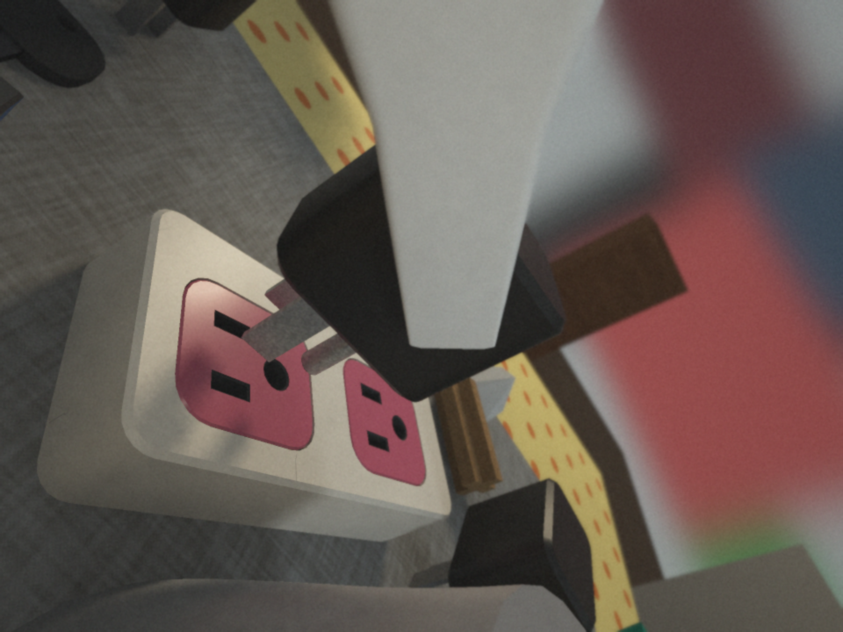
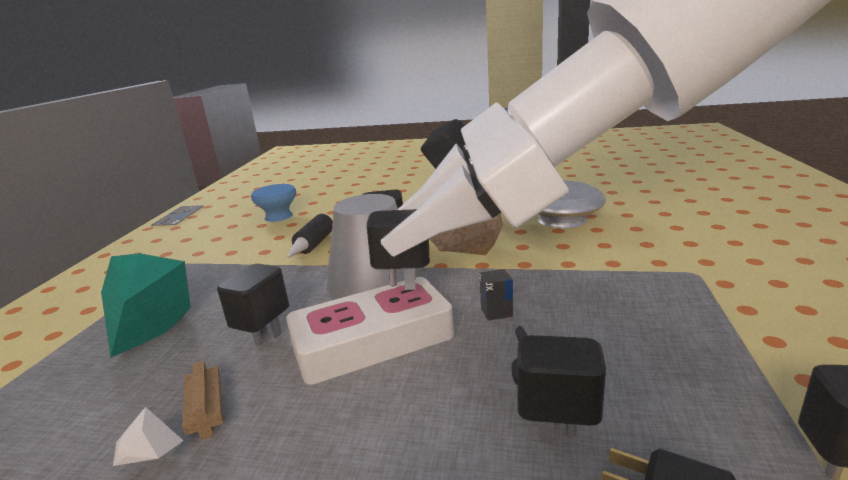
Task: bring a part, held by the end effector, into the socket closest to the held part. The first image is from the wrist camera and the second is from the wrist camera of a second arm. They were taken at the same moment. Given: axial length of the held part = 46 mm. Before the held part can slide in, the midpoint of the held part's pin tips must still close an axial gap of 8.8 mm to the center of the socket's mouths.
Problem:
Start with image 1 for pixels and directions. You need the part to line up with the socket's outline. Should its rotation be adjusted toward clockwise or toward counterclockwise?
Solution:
It should be adjusted toward counterclockwise.

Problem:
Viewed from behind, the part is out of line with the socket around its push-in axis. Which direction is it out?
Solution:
Clockwise

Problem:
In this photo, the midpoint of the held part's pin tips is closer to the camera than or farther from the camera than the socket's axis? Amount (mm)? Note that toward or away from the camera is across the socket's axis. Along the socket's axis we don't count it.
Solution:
0.4 mm closer

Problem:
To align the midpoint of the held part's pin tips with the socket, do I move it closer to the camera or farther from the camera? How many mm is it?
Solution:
0.4 mm farther

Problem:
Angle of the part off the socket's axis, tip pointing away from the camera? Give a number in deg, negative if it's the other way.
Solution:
1

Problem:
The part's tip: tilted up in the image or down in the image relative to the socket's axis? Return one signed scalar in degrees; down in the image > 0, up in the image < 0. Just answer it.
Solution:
2
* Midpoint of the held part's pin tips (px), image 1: [286, 344]
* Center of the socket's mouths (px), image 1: [253, 364]
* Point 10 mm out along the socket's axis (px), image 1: [293, 342]
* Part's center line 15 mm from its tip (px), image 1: [349, 306]
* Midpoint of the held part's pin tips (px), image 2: [402, 284]
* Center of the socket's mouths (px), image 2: [403, 297]
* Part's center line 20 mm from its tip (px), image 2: [400, 255]
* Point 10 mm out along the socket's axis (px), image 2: [401, 283]
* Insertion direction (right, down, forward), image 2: [0.08, 0.91, 0.40]
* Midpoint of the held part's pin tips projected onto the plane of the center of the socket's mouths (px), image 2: [403, 297]
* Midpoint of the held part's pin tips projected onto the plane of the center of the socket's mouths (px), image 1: [251, 363]

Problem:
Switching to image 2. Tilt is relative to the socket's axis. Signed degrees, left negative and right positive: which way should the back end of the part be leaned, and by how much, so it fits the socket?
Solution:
-2°

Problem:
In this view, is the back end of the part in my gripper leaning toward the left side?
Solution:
No
